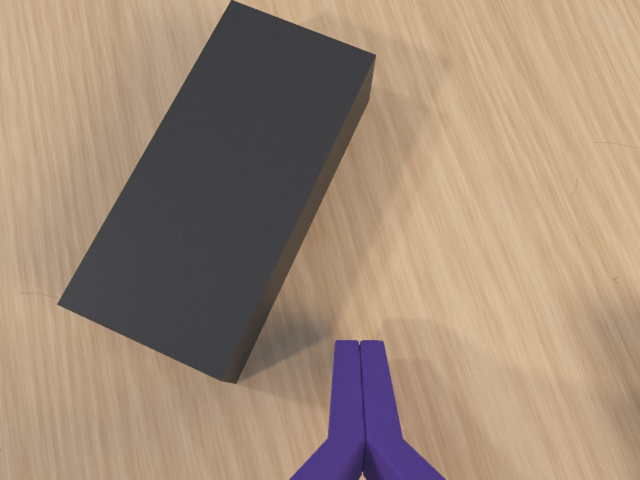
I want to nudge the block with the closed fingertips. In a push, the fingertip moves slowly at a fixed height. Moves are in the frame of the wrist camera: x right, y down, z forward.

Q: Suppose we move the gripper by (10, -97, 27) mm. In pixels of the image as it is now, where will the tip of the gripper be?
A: (383, 45)

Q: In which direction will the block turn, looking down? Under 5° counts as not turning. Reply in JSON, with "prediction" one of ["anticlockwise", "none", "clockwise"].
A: {"prediction": "none"}
